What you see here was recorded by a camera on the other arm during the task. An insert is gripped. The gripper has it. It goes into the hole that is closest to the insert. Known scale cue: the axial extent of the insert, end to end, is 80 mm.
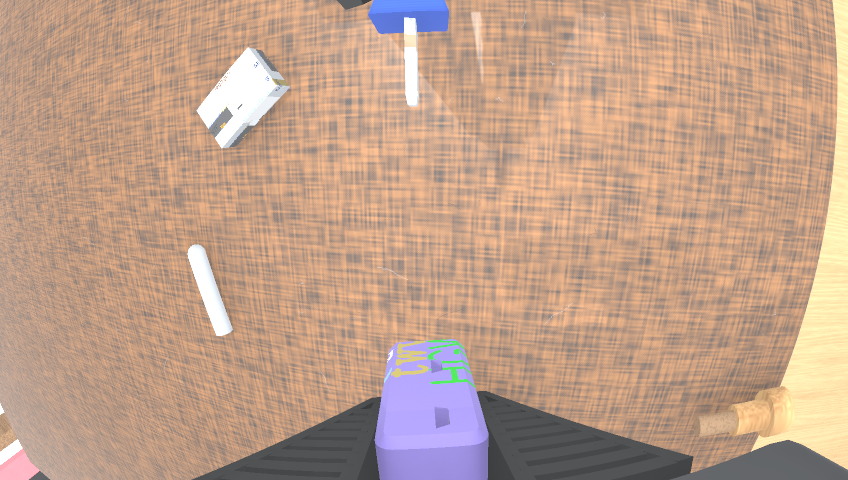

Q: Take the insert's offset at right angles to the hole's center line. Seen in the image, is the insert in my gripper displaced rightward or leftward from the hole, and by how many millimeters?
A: Leftward, 2.5 mm

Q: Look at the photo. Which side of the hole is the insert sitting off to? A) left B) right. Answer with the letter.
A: A

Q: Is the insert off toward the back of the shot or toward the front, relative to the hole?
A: Toward the front

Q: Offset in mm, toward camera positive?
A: 1.5 mm

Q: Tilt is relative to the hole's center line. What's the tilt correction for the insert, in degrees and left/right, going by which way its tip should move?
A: 2° right

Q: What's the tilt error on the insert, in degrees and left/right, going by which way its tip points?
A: 2° left

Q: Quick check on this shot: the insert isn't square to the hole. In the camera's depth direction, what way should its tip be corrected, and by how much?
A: Toward the camera, 7°

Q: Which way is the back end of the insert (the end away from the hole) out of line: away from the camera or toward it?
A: Toward it
